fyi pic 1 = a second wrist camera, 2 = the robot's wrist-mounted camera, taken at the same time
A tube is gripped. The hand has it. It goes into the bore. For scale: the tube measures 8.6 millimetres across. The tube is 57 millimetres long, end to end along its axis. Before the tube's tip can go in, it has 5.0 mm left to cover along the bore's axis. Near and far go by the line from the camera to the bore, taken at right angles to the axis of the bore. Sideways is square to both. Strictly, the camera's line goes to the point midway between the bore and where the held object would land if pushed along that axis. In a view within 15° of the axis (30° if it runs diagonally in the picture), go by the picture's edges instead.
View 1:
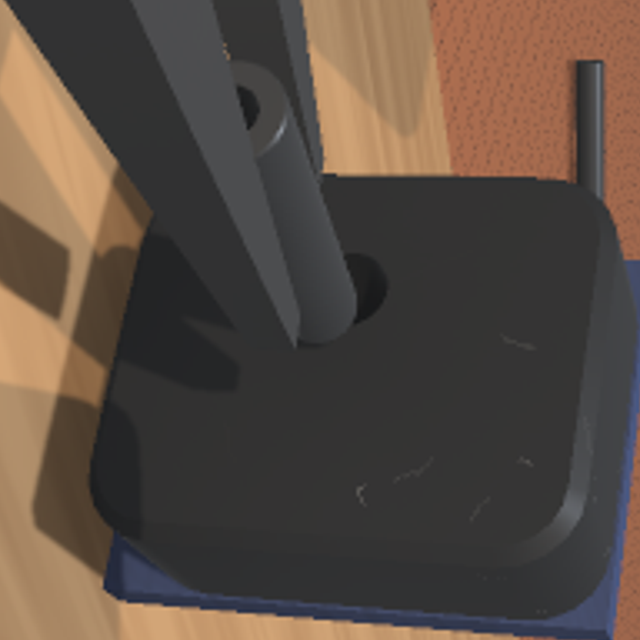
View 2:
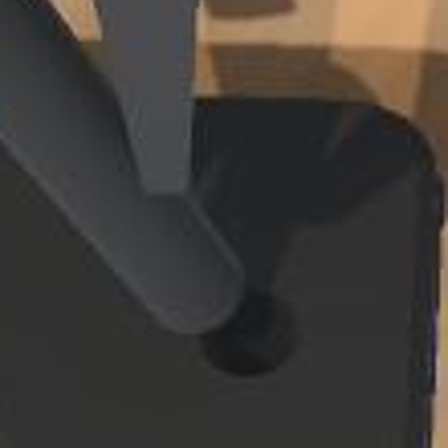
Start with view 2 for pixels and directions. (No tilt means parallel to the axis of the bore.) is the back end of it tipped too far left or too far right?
left
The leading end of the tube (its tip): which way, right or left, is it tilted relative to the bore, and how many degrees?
Right, 12.9°
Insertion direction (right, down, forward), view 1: [0.15, 0.33, 0.93]
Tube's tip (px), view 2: (196, 287)
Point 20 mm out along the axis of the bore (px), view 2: (232, 201)
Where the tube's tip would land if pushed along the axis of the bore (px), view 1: (330, 324)
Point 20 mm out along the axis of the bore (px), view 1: (296, 200)
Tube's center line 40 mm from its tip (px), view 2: (31, 81)
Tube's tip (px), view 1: (317, 304)
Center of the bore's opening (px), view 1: (348, 289)
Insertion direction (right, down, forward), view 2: [0.00, 0.46, 0.89]
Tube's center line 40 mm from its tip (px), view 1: (264, 184)
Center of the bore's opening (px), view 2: (249, 332)
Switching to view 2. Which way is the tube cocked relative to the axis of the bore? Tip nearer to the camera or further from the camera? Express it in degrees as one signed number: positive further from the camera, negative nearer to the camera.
9.2
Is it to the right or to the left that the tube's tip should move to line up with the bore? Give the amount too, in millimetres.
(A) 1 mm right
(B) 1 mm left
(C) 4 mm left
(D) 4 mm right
D
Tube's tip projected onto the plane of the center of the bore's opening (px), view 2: (201, 317)
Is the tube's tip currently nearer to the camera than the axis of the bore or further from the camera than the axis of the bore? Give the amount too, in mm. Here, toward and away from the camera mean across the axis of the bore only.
Further, 2 mm
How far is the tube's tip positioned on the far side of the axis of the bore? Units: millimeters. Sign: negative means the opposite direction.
2
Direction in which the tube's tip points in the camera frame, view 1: [-0.04, 0.13, 0.99]
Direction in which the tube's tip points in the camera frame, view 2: [0.19, 0.27, 0.94]
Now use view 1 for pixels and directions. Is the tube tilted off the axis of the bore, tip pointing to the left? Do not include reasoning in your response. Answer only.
Yes
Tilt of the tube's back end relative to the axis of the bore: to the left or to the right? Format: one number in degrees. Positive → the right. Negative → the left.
2.6
